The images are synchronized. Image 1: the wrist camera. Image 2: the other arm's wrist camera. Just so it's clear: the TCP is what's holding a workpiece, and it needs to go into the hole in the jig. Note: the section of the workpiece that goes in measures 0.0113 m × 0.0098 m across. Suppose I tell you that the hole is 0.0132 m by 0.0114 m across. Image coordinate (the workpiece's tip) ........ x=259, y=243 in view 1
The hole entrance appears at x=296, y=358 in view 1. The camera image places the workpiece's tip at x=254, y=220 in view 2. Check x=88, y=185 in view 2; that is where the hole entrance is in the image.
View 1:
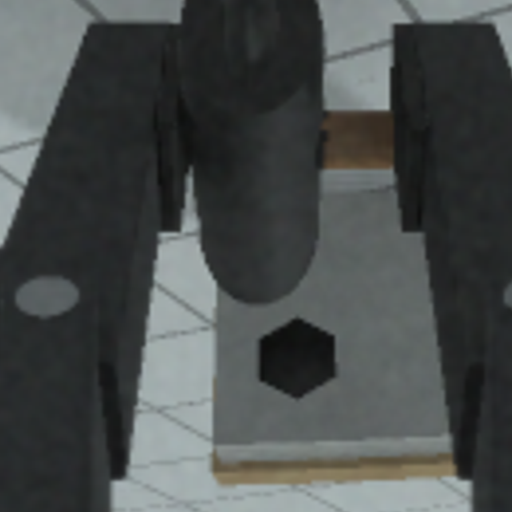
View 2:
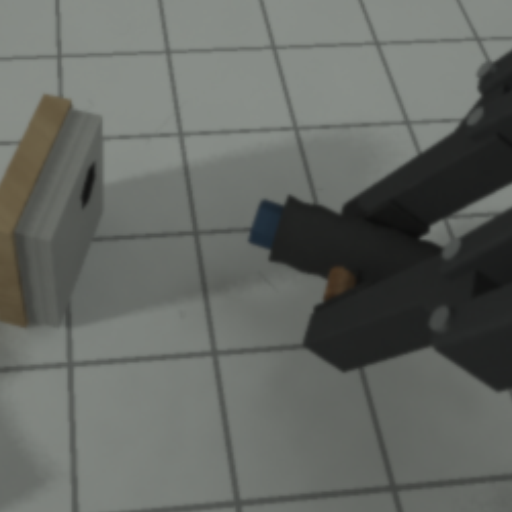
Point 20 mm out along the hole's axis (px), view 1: x=281, y=303
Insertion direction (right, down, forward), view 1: [0.11, 0.60, 0.80]
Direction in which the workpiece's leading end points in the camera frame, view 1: [0.00, 0.60, 0.80]
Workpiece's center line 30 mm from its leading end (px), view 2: x=376, y=261
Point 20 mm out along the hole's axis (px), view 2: x=165, y=203
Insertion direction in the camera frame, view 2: [-0.97, -0.22, 0.13]
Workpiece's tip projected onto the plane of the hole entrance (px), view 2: x=88, y=180
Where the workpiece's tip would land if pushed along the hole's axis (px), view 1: x=297, y=370
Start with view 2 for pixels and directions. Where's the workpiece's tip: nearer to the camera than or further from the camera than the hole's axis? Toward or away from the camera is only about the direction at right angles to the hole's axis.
Nearer
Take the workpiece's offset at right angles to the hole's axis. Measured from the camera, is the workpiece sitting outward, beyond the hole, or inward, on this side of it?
Inward
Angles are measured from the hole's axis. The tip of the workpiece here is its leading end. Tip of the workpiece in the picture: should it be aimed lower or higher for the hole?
lower
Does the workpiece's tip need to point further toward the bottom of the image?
Yes
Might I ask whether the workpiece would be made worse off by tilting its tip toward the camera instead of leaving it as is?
No
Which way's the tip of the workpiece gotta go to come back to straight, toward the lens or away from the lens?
Toward
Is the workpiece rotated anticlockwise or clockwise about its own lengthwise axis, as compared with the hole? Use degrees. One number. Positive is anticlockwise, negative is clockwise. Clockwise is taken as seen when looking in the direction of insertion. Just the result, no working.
0.0
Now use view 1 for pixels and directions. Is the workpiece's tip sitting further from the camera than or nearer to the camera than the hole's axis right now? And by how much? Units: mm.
Nearer, 1.9 mm
